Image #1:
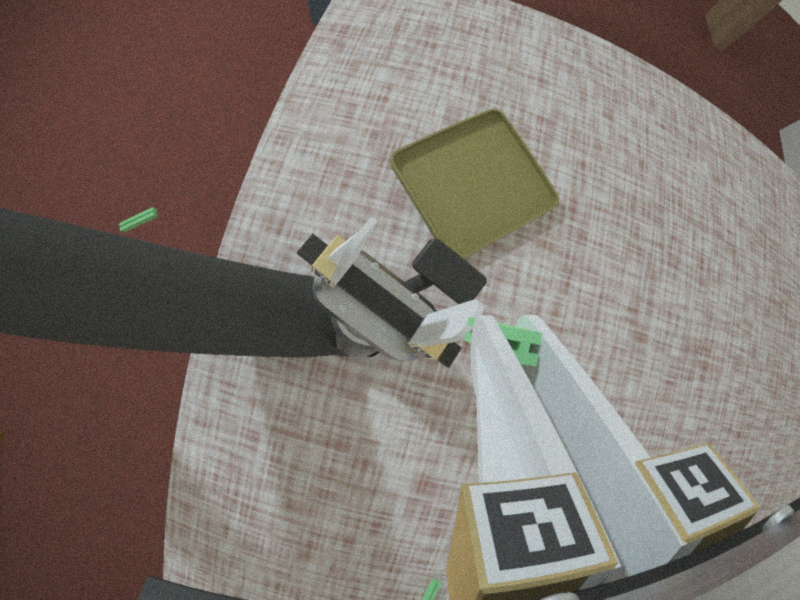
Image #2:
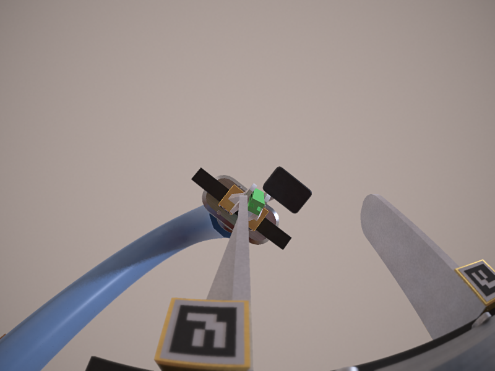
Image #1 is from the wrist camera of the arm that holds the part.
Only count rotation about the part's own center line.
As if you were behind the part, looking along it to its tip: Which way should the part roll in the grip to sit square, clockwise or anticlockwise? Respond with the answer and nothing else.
Anticlockwise

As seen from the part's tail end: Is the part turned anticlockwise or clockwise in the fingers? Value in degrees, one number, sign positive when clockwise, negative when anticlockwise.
10.4

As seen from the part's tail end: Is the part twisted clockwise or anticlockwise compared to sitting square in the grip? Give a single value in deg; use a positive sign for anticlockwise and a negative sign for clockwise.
-10.4
